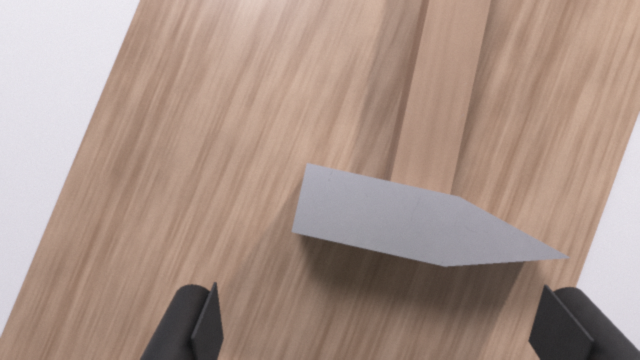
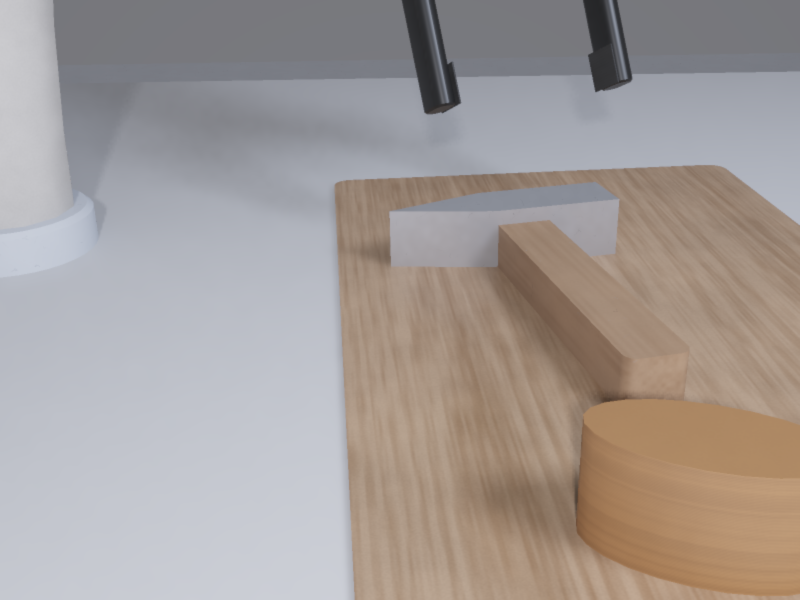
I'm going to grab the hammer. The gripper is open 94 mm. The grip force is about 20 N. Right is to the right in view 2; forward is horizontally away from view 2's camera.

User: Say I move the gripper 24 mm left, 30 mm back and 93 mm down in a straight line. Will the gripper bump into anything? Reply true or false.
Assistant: true
